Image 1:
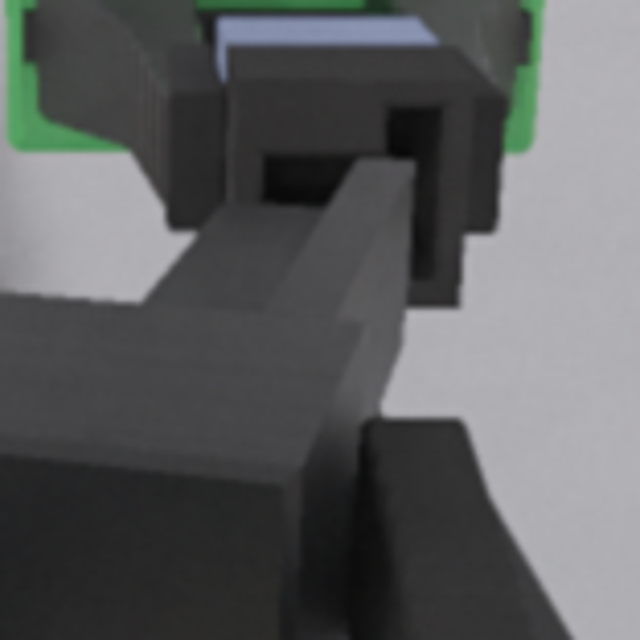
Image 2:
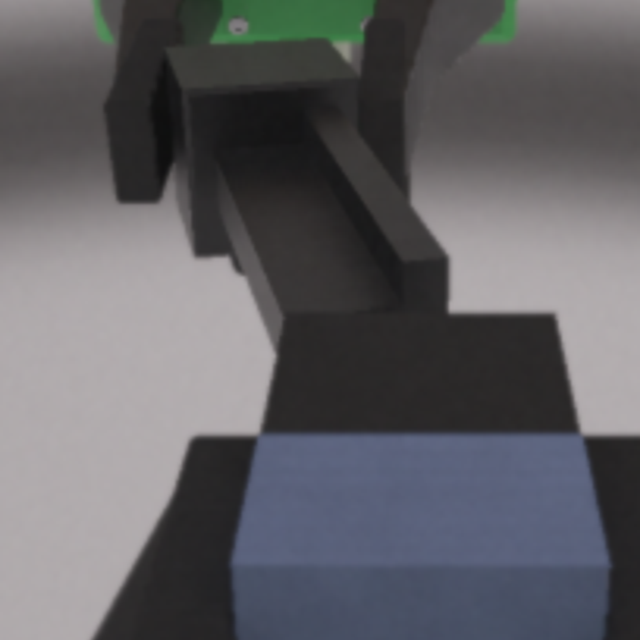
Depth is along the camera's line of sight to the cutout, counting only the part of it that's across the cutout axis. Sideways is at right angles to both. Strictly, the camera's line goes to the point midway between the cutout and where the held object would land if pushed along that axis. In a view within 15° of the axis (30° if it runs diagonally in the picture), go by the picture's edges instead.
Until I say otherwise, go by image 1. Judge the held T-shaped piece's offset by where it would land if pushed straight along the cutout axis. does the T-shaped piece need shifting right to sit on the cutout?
yes

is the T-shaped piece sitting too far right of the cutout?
no

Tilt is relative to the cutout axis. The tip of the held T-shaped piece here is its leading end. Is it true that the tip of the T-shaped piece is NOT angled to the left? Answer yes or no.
yes

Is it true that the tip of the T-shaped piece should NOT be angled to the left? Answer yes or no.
no
